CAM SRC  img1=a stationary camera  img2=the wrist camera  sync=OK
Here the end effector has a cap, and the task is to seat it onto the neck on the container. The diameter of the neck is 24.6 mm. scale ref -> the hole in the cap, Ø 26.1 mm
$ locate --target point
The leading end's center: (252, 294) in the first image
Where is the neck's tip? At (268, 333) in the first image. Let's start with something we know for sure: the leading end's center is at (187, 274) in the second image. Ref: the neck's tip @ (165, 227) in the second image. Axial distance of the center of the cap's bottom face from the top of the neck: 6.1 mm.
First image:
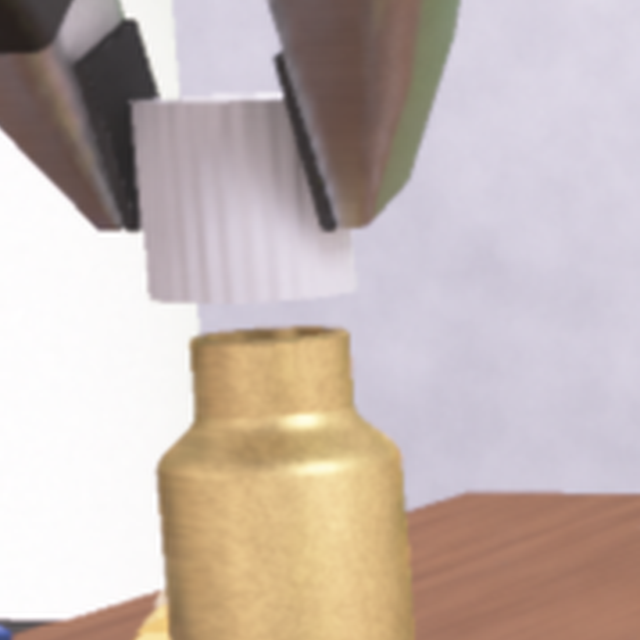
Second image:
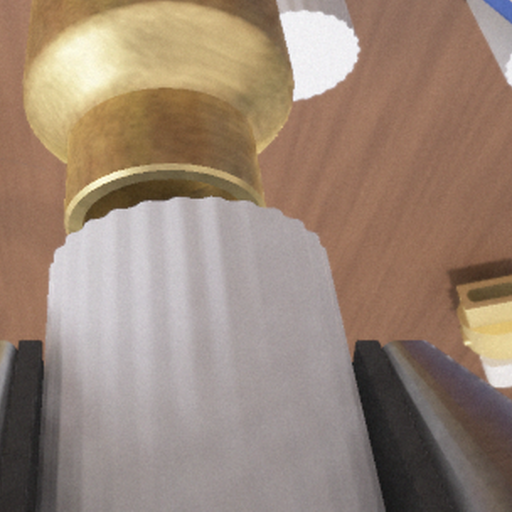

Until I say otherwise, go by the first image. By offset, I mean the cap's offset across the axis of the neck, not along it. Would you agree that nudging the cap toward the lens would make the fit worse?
No
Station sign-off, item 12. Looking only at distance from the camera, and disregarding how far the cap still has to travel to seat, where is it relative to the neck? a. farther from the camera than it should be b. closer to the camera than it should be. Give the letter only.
a
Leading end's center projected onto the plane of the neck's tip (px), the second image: (183, 226)
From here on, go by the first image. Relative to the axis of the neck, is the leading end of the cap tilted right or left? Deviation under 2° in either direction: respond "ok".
ok
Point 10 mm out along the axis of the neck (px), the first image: (263, 268)
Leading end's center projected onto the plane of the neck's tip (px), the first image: (255, 334)
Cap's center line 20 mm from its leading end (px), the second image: (203, 470)
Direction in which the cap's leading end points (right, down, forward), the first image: [0.04, 0.98, 0.21]
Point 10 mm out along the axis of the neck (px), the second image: (170, 307)
